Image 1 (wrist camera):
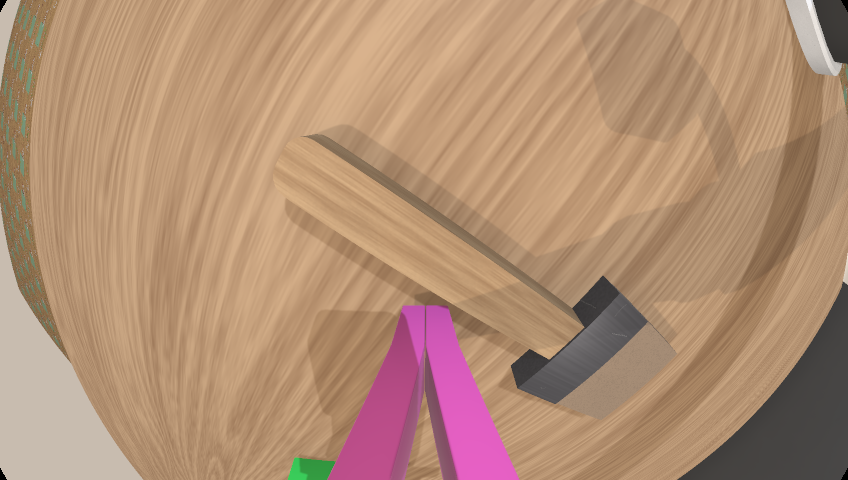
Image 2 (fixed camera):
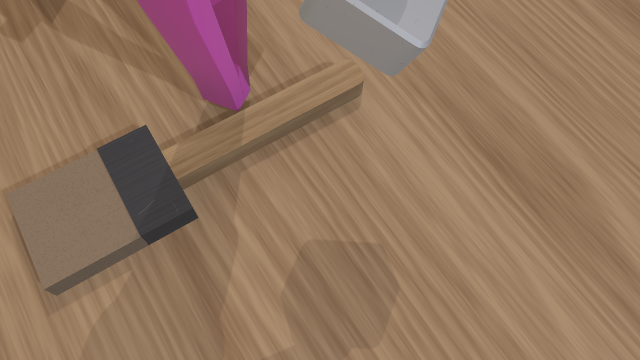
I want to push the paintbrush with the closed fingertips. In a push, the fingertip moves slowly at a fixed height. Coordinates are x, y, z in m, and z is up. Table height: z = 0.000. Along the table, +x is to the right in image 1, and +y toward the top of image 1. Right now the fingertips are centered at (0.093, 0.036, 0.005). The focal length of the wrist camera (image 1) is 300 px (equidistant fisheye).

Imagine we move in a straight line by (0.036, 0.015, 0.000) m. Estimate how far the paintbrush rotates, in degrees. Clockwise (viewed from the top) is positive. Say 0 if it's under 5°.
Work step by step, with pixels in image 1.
The push goes from (425, 330) to (533, 293).
In image 1, it goes mostly right.
The center of mass is at (563, 335).
The push's line passes above the center of mass.
Pushing right, above the center of mass, turns it clockwise.
Answer: 20

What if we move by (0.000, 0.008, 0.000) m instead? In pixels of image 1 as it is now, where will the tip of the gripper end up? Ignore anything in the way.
(425, 311)
